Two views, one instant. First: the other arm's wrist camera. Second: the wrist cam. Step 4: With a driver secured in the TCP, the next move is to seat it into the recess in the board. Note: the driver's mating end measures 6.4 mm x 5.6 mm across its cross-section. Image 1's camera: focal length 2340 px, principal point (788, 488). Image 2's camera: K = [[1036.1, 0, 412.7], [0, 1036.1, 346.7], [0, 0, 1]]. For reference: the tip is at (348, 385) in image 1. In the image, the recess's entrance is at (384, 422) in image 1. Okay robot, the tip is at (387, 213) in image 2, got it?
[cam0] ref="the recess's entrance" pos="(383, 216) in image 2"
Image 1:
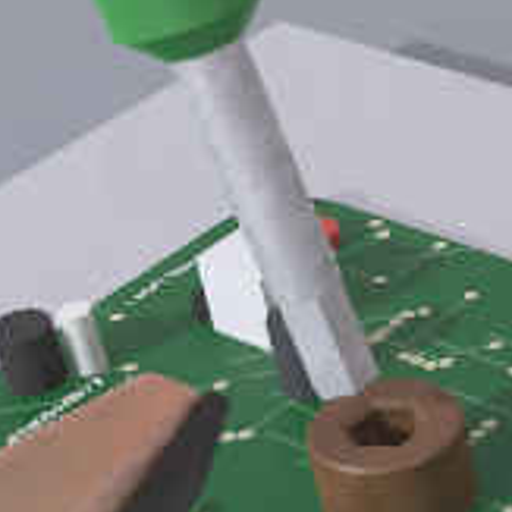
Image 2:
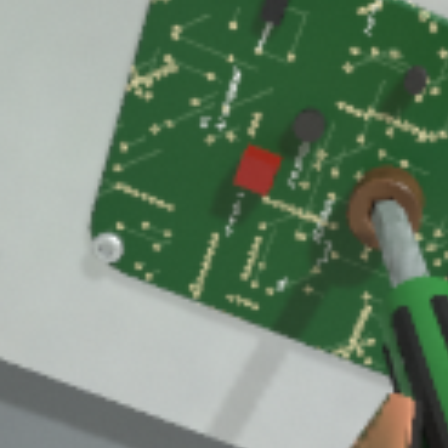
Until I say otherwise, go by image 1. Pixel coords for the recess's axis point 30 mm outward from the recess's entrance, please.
(322, 134)

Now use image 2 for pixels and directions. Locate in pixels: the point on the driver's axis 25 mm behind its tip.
(410, 279)

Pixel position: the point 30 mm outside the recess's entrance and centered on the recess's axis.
(368, 279)

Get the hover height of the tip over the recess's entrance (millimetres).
6.1

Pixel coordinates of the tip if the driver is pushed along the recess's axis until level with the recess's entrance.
(390, 202)

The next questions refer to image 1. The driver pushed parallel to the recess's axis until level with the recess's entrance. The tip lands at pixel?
(361, 440)

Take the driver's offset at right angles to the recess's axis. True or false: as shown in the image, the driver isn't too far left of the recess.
False

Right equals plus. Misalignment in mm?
-2.4 mm

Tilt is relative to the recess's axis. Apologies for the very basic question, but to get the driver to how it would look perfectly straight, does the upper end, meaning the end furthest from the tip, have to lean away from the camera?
No

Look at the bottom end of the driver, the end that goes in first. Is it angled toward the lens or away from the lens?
toward

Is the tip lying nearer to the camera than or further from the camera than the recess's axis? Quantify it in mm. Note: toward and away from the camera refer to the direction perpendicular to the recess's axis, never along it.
2.0 mm nearer

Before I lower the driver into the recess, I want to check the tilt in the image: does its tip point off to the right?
Yes

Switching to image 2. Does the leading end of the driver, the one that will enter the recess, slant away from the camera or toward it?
toward

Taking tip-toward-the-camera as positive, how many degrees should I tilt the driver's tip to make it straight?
-2 degrees
